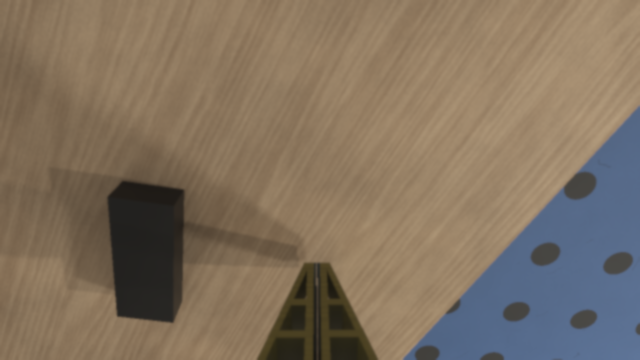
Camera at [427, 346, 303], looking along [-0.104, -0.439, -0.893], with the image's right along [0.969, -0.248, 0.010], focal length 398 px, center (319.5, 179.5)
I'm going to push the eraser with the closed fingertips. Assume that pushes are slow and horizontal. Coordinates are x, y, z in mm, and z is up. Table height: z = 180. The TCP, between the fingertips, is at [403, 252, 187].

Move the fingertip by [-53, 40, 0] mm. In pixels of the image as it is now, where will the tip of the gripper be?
[136, 214]

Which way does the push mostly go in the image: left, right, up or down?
left

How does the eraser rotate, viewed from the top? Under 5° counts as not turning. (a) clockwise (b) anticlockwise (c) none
b

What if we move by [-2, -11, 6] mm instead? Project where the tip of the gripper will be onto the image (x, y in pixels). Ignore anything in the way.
[319, 306]

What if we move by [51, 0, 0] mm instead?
[453, 243]
